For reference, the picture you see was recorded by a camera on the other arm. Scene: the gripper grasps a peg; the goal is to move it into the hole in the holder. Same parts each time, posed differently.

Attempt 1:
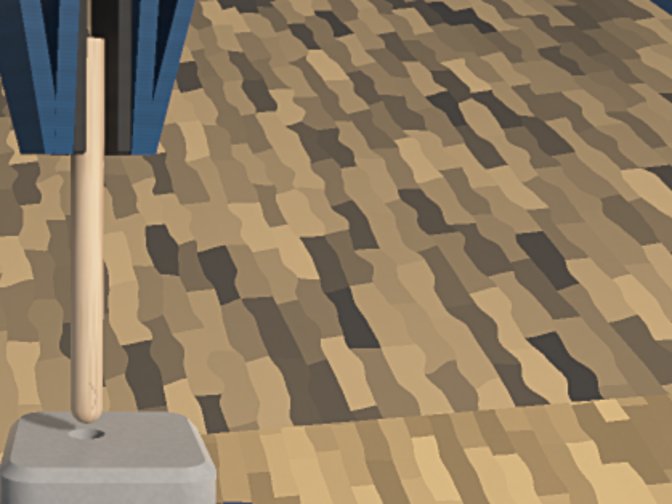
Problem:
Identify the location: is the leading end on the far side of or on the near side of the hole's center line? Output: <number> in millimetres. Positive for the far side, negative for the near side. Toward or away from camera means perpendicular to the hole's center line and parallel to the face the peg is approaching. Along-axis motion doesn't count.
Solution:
0.0
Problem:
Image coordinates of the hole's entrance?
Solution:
[86, 433]
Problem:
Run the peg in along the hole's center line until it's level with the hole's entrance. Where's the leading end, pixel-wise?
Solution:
[86, 433]

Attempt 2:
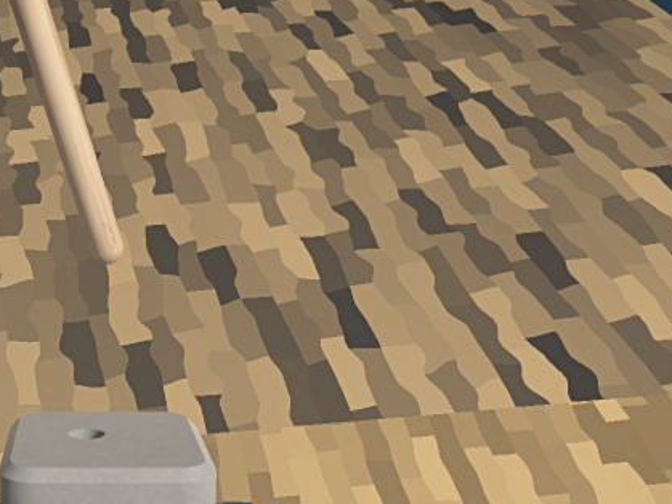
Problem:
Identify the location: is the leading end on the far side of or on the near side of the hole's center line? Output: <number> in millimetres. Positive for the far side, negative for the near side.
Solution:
1.5
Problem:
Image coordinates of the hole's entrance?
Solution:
[86, 433]
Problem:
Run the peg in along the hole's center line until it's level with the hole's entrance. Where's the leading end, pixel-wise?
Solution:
[110, 430]

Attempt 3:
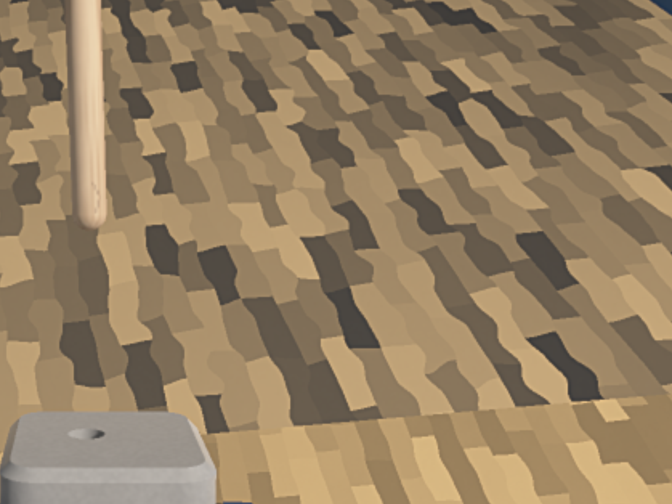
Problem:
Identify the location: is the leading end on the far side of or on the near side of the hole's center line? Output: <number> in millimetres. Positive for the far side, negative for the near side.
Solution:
-3.8
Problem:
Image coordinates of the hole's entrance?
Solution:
[86, 433]
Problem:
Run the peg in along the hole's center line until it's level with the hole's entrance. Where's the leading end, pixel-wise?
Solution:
[89, 442]

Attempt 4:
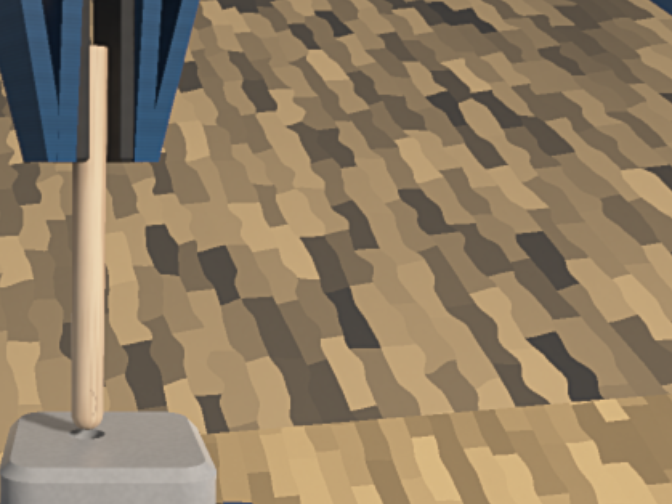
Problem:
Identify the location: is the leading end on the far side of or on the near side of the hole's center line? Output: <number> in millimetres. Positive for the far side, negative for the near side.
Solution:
0.0
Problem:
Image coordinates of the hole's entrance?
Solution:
[86, 433]
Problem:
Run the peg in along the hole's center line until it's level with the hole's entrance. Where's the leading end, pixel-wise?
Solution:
[87, 433]

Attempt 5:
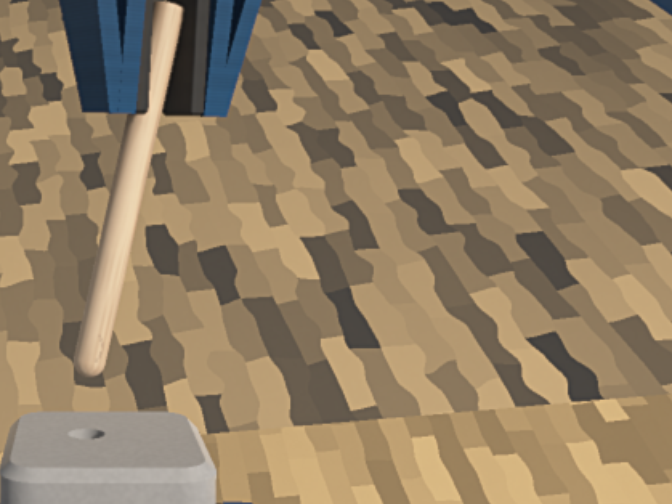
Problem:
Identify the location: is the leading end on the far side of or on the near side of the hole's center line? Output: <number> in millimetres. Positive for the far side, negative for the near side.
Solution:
0.3
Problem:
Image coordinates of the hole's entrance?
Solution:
[86, 433]
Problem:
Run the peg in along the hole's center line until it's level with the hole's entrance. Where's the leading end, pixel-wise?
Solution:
[85, 433]

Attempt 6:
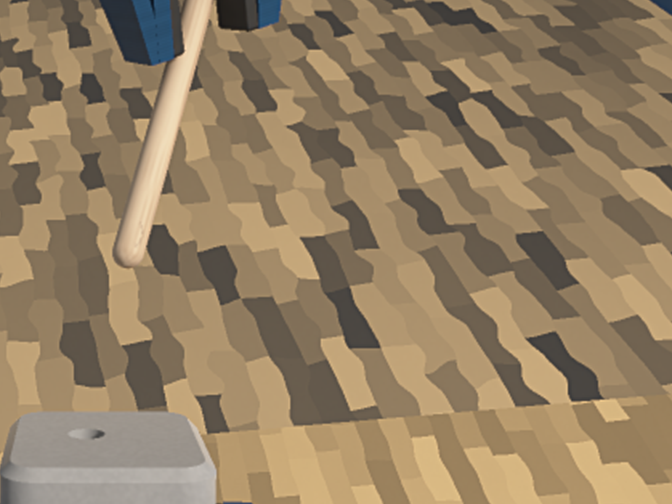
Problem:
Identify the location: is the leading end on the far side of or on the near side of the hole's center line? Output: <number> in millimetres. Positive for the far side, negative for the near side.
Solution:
3.7
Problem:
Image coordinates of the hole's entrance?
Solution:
[86, 433]
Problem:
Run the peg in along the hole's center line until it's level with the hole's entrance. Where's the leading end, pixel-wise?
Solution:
[122, 426]

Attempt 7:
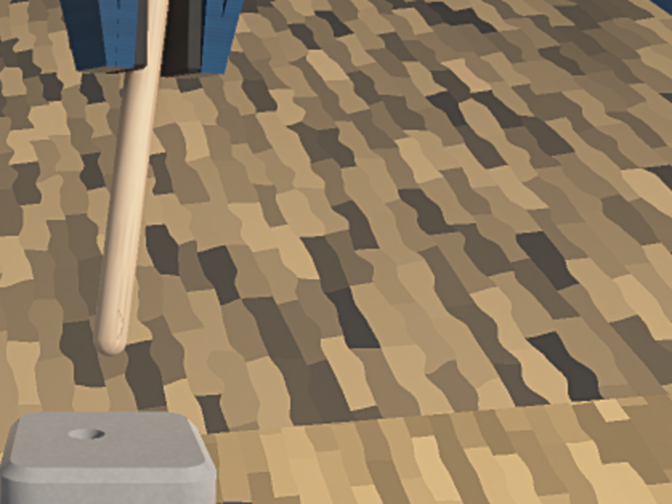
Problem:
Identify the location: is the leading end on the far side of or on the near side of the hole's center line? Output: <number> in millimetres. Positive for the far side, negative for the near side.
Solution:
-5.7
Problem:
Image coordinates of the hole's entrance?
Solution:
[86, 433]
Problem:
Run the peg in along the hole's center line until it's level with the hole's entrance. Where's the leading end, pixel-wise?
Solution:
[107, 446]
